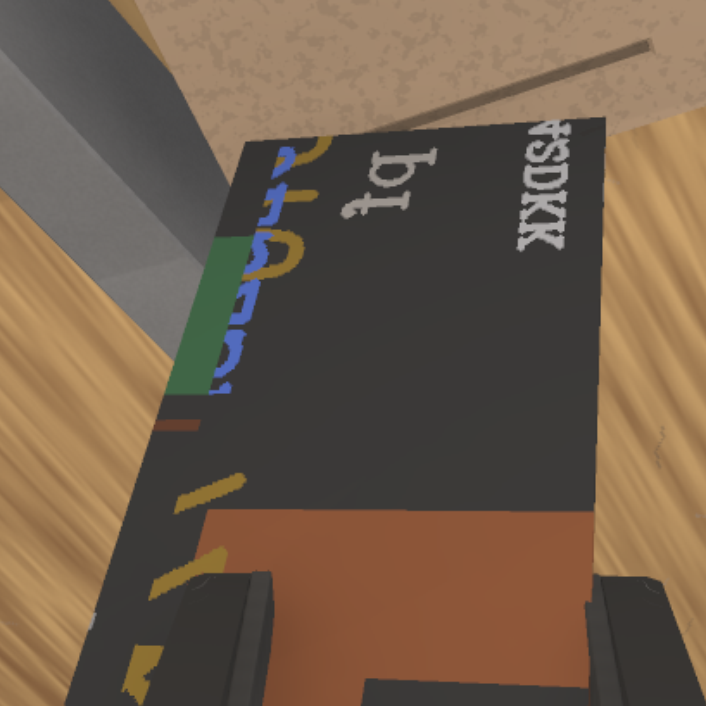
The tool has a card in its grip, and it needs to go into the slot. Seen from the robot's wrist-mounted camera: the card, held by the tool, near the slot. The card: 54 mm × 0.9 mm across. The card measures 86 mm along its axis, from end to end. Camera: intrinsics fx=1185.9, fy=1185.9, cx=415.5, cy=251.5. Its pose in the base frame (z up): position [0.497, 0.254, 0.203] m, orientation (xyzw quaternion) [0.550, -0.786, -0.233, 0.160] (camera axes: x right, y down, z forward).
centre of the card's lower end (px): [419, 130]
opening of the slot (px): [476, 104]
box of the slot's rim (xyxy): [313, 43, 646, 161]
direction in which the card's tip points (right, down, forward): [0.12, -0.74, 0.66]
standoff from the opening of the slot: 11.0 mm
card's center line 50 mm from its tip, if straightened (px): [418, 336]
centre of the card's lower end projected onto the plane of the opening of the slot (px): [419, 98]
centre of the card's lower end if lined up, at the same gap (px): [478, 137]
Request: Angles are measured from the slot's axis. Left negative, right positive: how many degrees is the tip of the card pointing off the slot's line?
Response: 8°
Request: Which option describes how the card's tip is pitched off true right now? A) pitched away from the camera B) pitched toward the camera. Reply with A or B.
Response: B
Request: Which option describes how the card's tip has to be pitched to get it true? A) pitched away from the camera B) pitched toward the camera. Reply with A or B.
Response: A
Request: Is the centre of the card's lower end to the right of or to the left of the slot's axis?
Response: left
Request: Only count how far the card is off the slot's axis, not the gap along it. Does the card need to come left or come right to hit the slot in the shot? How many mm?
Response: Right, 8.6 mm
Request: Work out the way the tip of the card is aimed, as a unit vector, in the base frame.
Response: [0.21, -0.21, -0.96]
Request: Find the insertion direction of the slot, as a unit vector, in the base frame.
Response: [0.00, 0.00, -1.00]
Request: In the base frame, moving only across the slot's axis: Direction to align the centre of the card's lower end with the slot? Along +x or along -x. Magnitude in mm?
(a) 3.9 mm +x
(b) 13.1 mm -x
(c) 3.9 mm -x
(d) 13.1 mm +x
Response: c
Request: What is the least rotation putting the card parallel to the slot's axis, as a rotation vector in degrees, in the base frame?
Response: [12, 12, 0]
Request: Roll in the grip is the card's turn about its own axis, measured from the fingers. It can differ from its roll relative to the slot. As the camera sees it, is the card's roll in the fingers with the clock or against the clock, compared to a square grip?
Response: against the clock
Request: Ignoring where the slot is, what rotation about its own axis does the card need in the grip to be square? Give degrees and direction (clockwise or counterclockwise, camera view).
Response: 12° clockwise
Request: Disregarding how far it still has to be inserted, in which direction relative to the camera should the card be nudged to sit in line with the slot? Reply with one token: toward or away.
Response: away
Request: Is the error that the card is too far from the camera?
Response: No
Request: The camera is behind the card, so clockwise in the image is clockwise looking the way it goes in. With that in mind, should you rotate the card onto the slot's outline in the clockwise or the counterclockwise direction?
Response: Rotate it in the counterclockwise direction.
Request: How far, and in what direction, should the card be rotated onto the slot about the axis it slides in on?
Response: 9 degrees counterclockwise
